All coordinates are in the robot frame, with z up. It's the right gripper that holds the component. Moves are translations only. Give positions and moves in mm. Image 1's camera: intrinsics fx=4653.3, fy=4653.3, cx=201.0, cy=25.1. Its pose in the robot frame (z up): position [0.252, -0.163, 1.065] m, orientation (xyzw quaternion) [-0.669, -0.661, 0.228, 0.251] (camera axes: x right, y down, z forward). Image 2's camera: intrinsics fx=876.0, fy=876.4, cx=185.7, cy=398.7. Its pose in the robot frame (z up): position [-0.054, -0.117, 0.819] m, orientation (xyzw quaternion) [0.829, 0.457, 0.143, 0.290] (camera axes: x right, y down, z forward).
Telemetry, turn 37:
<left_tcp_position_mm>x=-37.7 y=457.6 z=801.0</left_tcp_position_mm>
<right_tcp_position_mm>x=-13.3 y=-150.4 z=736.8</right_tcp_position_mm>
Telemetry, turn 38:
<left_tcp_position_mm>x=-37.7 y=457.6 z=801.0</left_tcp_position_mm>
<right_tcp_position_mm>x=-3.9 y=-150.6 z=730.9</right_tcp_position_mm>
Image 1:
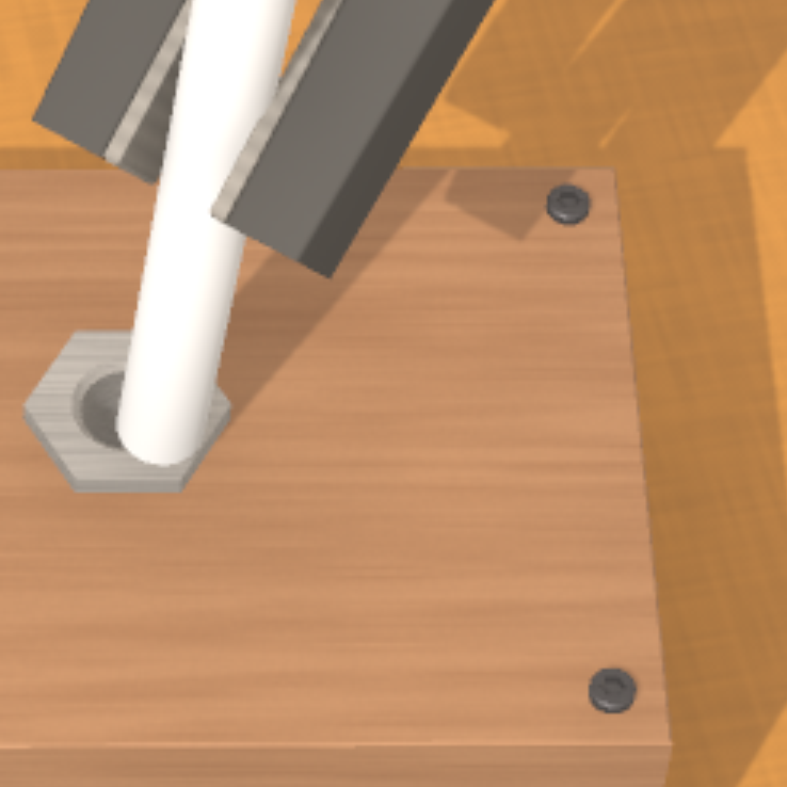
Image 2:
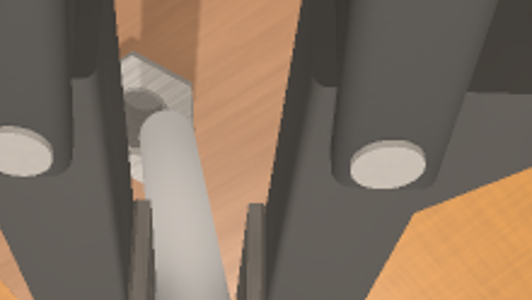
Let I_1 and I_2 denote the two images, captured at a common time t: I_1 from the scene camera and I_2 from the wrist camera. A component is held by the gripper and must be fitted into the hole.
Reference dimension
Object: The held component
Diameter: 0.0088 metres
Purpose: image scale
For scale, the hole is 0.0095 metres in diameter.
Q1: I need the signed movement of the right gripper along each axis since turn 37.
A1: x=9.4 y=-0.2 z=-5.9
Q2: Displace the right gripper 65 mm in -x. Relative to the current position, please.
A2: x=-65.0 y=0.0 z=0.0
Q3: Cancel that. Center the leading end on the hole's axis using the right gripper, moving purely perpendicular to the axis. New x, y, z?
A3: x=-8.0 y=-153.8 z=730.9
